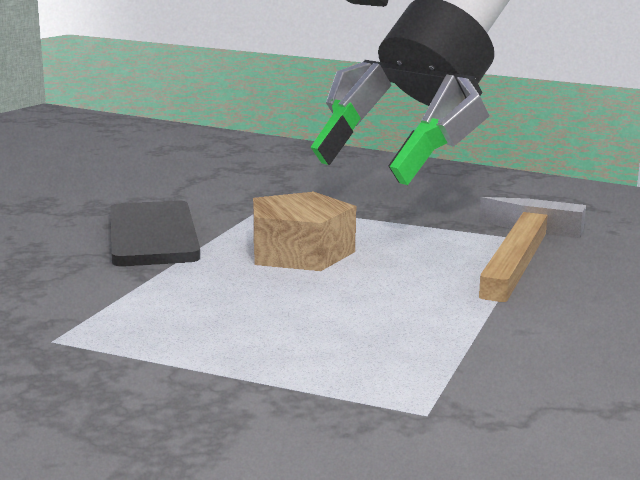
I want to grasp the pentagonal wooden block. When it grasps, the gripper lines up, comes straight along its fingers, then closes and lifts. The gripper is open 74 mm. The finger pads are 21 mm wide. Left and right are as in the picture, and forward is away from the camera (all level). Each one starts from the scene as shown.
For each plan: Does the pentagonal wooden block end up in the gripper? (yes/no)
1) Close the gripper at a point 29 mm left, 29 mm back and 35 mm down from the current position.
yes
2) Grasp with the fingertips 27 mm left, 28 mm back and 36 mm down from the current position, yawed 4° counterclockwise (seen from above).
yes
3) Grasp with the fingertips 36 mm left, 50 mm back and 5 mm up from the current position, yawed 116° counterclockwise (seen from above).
no
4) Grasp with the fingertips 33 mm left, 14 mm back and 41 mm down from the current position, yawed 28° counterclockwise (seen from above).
no
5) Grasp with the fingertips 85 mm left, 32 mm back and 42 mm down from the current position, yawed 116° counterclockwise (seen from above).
no
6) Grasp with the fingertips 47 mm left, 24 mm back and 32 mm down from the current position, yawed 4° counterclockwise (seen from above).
no
